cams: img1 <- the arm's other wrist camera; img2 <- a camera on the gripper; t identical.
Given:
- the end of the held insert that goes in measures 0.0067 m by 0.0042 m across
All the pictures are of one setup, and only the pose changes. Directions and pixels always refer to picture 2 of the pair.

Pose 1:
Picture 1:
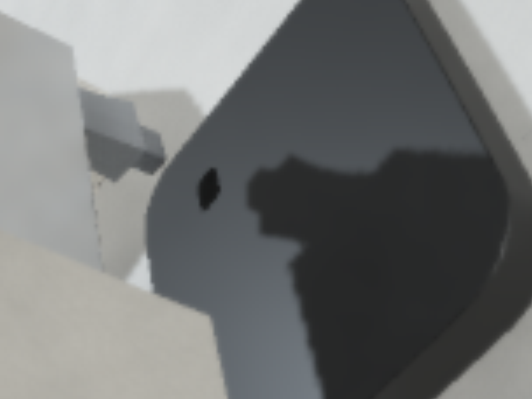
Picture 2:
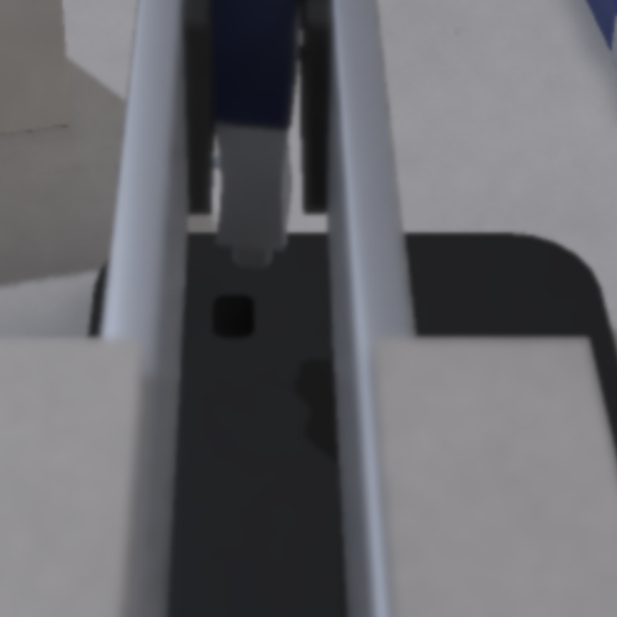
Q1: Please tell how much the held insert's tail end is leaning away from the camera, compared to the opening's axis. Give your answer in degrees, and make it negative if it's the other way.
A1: -10
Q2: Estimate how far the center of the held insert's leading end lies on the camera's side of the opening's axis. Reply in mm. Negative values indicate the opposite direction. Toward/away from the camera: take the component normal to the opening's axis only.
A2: +1.6
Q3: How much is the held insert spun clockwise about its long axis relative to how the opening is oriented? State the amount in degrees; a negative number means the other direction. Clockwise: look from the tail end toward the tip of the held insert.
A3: +6
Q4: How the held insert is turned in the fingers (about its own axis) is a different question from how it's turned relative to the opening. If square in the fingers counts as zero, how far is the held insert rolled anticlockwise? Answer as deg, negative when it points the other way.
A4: -6
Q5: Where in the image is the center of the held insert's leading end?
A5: [254, 246]
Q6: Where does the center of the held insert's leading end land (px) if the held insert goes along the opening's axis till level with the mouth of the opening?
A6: [254, 324]

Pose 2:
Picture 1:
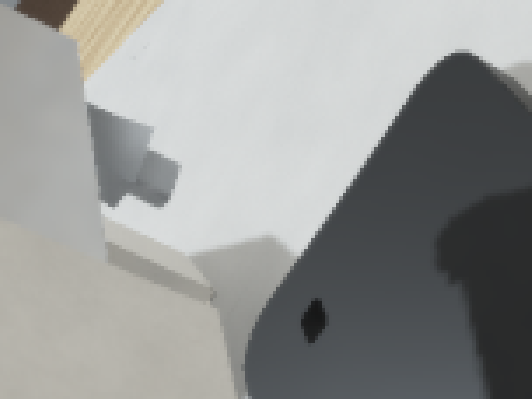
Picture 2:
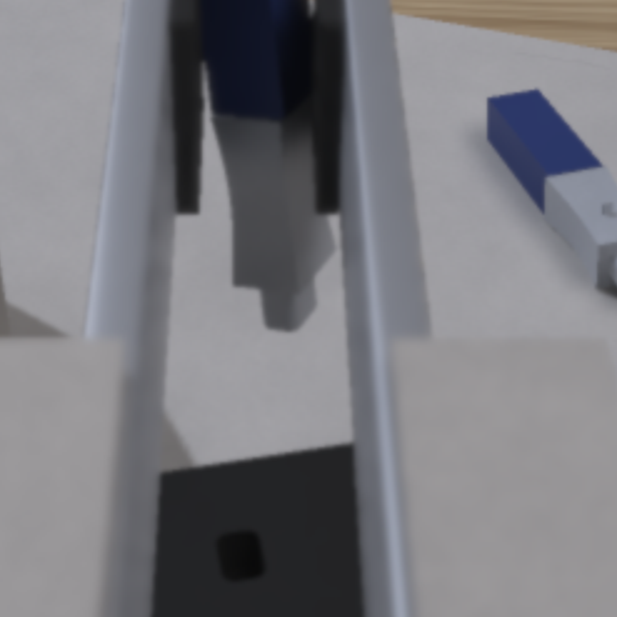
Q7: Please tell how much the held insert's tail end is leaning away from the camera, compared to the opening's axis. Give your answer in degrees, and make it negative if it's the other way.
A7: +8
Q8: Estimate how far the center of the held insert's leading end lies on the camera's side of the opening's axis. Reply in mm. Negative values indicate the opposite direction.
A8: -4.8
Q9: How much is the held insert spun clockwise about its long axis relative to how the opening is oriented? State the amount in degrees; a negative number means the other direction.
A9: +34
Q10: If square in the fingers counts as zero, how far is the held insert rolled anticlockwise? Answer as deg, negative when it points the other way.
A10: -25
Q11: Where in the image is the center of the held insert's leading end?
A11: [290, 316]
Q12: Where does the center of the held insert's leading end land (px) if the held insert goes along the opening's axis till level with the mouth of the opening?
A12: [301, 520]

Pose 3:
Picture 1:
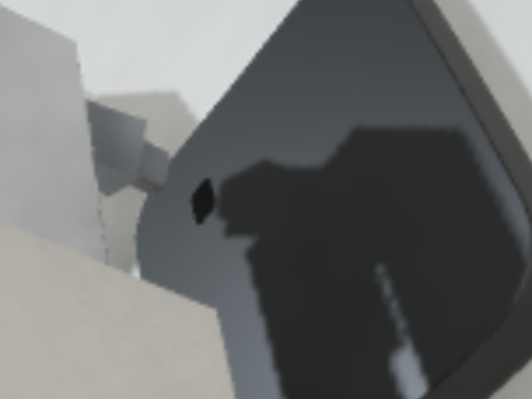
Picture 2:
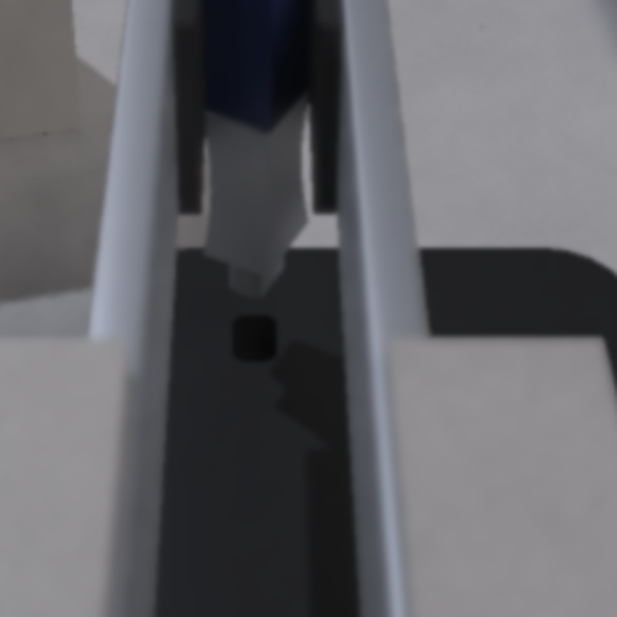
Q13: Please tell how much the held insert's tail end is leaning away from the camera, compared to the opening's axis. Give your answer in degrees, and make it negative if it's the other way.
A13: 0
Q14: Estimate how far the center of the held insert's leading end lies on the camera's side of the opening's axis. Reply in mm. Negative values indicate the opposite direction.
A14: -1.6
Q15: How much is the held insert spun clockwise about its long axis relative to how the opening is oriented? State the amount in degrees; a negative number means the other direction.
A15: +28
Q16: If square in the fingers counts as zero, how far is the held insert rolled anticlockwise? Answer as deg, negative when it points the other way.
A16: -28
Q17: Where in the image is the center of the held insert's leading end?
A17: [256, 277]
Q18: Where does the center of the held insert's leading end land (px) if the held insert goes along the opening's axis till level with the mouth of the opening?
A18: [256, 327]

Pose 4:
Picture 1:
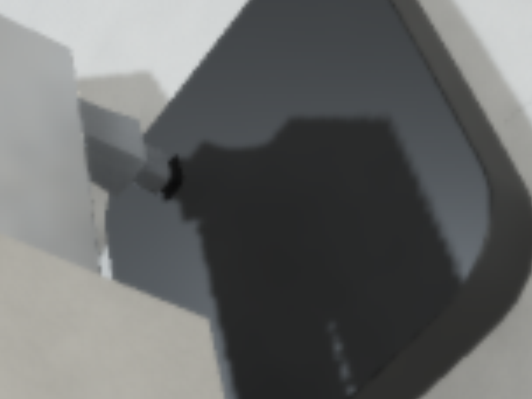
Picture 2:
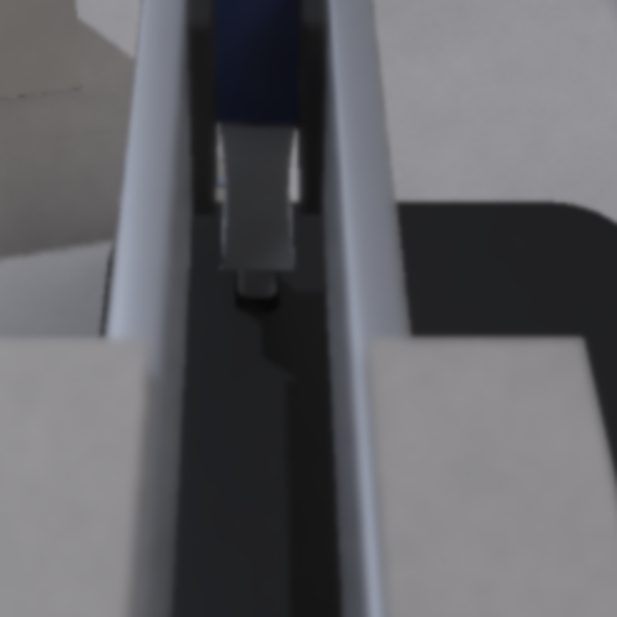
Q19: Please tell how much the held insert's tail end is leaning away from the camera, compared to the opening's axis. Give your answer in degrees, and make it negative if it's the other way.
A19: 0
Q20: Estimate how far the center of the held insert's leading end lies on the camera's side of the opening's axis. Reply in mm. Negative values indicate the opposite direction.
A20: 0.0
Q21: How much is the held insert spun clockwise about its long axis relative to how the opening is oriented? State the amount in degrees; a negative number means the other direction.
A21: 0
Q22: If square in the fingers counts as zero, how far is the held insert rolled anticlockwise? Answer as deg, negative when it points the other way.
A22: 0
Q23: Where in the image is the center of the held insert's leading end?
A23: [257, 277]
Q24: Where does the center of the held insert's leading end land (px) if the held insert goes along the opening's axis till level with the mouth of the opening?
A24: [257, 289]
